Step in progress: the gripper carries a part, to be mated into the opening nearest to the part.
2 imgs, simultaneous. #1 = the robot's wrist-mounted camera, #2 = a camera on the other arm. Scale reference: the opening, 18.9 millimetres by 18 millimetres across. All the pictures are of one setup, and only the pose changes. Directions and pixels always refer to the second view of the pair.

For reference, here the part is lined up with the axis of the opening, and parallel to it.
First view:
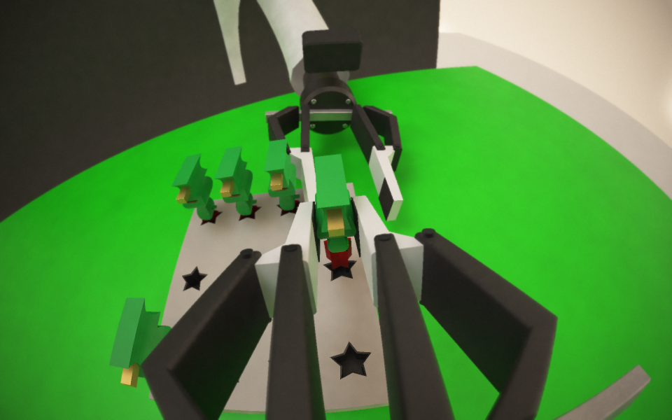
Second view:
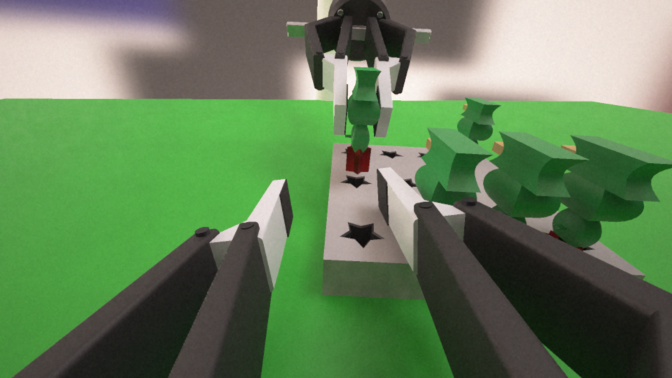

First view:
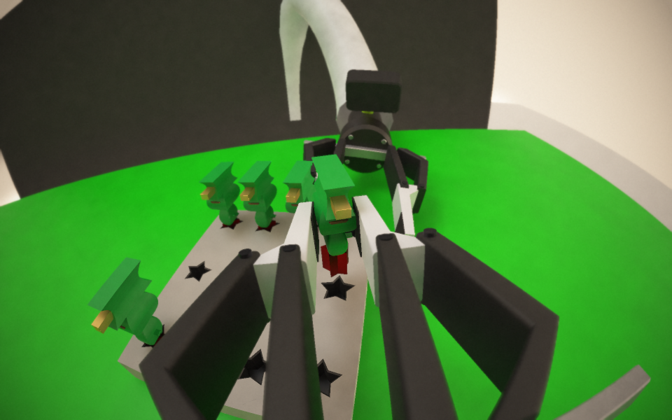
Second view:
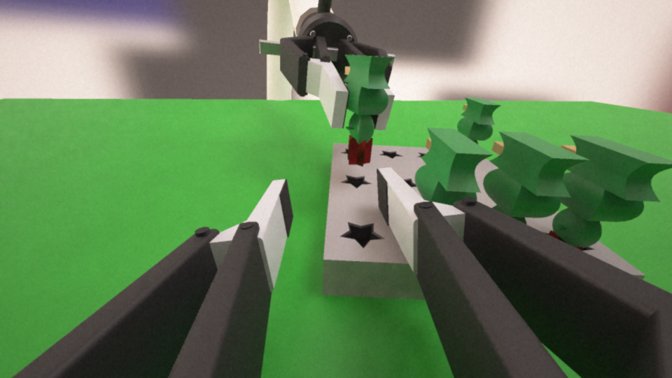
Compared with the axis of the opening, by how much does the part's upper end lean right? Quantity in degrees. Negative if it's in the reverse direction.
0
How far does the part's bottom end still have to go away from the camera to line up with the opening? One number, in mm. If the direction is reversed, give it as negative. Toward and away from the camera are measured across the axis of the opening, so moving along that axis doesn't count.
2.6
